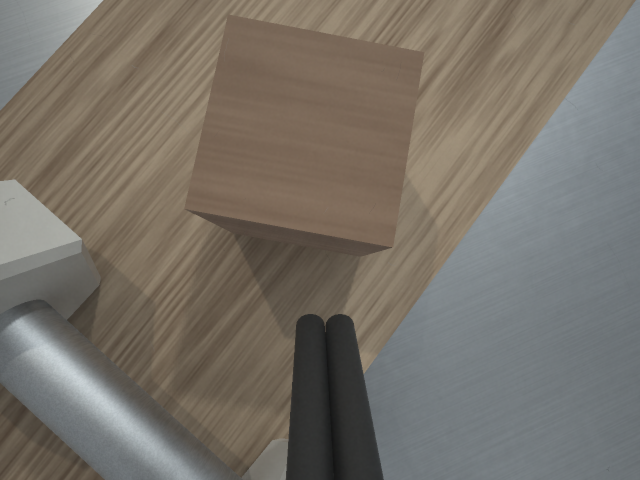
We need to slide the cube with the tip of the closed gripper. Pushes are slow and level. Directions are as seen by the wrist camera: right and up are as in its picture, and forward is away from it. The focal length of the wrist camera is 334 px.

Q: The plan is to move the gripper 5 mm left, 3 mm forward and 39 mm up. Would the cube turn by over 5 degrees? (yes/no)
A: no
